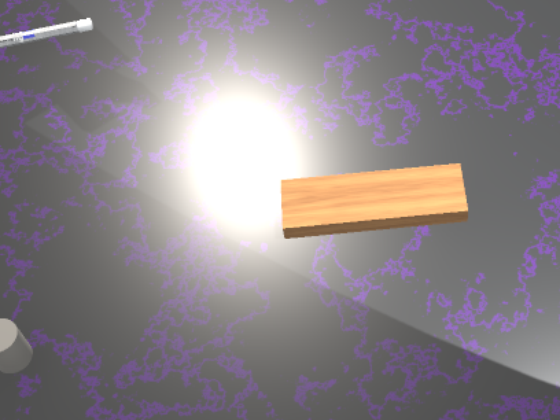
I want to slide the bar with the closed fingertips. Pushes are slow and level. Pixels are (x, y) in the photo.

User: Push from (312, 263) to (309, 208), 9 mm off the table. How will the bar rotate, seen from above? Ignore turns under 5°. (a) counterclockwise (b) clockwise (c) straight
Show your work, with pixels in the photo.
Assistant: In the photo, it goes mostly up.
The center of mass is at (373, 200).
The push's line passes left of the center of mass.
Pushing up, left of the center of mass, turns it clockwise.
Answer: b
